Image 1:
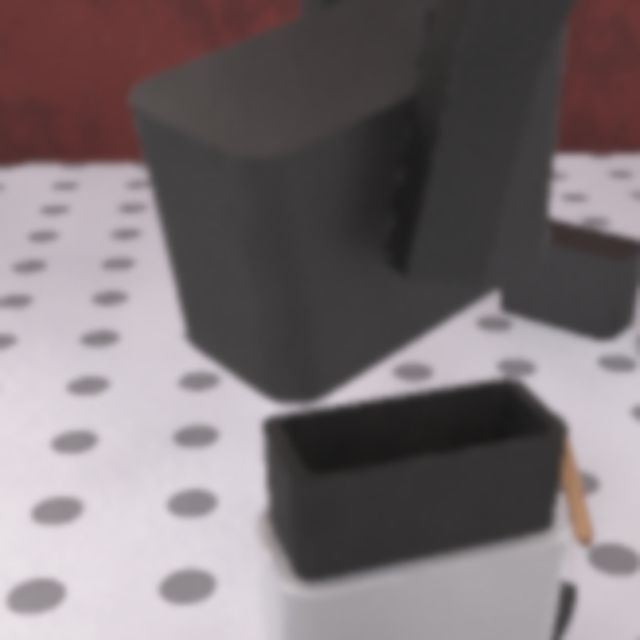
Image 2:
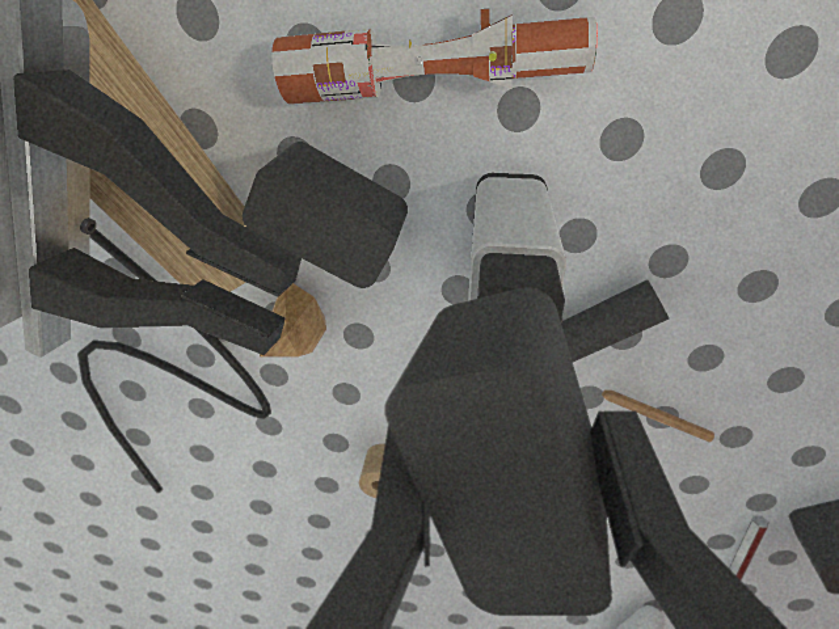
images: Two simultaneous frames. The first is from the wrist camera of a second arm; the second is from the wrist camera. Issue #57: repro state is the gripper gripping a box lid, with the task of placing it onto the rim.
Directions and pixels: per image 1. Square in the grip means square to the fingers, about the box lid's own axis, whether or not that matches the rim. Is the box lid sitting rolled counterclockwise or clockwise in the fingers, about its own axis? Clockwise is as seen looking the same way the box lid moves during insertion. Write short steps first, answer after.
Across its leading end, its midline runs from x=228, y=375 to x=494, y=220
Square in the fingers, that would run from x=196, y=339 to x=534, y=246
So it's rolled about 21° counterclockwise
Answer: Counterclockwise
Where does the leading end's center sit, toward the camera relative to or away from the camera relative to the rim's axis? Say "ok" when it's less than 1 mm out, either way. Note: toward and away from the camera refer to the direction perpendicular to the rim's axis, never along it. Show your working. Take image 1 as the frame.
Image 1: leading end at x=372, y=291, rim at x=415, y=425
Image 2: leading end at x=520, y=400, rim at x=512, y=363
Let g be the gap along the axis, d the offset away from image 1's camera, and s the offset to the right in image 1
s ≈ -6.5 mm
In image 1 it looks 17.3 mm out along the axis: 0.87 g + 0.5 d + 0.01 s = 17.3
In image 2 it looks 1.2 mm across the axis (right is positive): 0.86 d - 0.5 s = 1.2
Solving: g = 21.3 mm, d = -2.4 mm
Answer: Toward
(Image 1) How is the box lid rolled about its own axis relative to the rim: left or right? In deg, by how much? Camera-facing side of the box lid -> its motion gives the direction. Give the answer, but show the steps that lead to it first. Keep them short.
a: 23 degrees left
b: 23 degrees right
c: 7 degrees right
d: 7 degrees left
Across its leading end, its midline runs from x=228, y=375 to x=494, y=220
Matched to the rim, that would run from x=195, y=336 to x=537, y=249
So it's rolled about 23° right
Answer: b
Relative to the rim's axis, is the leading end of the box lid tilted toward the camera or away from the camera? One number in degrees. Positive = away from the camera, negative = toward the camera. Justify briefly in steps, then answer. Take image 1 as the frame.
If it were straight, the box lid would be seen about 68° from end-on
It's seen about 57° from end-on
Its back end leans 68 - 57 = 11° toward the camera, so its leading end points away from the camera
Answer: 11
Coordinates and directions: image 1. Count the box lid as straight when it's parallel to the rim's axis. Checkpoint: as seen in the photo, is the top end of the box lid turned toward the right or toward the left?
left
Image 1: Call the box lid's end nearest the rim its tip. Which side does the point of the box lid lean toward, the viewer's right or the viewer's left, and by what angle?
The viewer's right, 3°
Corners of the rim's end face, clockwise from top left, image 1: x=257, y=417, x=516, y=374, x=576, y=433, x=293, y=485
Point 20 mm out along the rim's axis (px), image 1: x=421, y=295
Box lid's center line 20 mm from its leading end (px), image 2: x=508, y=465
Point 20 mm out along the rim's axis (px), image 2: x=515, y=420
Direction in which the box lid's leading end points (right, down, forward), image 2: [0.26, -0.42, 0.87]
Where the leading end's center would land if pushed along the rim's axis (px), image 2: x=516, y=340
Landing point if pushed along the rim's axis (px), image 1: x=370, y=432
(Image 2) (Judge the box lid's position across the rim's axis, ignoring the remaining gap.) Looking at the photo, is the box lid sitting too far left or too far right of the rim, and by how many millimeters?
Too far right, 1.2 mm
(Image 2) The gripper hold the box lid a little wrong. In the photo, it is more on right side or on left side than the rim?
Right side
